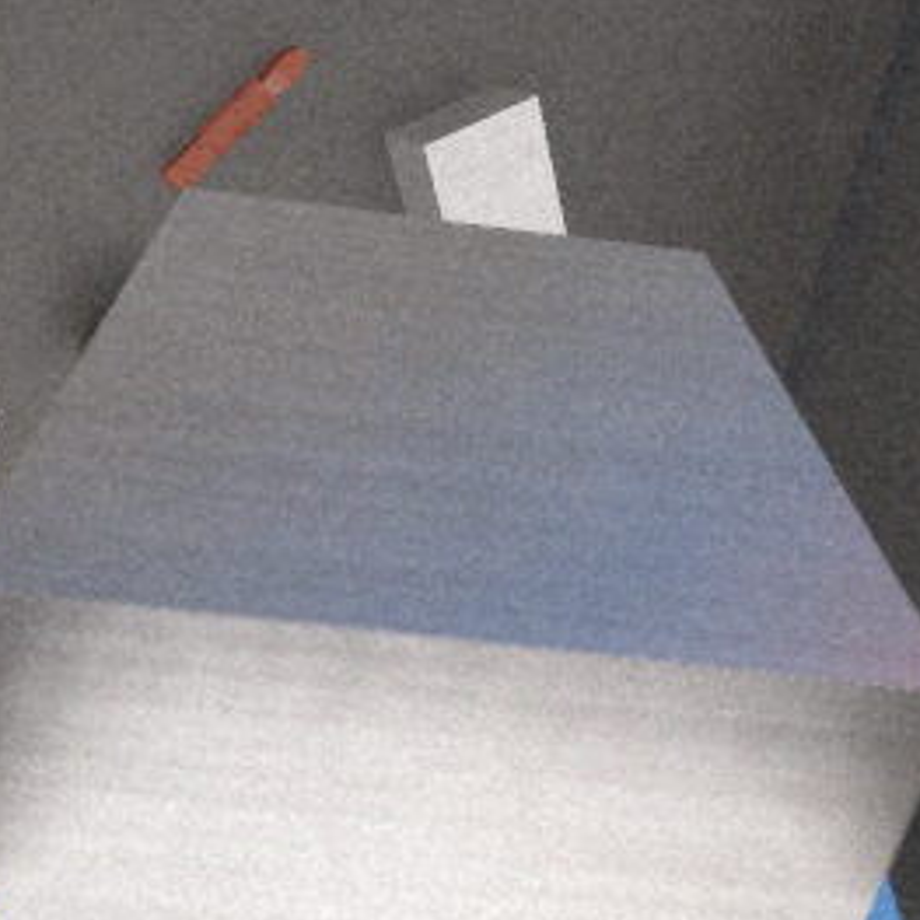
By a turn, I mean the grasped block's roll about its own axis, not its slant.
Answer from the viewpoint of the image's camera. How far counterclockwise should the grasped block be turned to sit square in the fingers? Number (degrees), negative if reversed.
+7

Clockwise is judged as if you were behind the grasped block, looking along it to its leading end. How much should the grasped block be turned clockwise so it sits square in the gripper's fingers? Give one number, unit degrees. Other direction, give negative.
-7

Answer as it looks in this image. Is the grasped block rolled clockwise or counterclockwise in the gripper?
Clockwise

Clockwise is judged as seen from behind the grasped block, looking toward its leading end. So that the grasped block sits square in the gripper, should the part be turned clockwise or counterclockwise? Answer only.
Counterclockwise
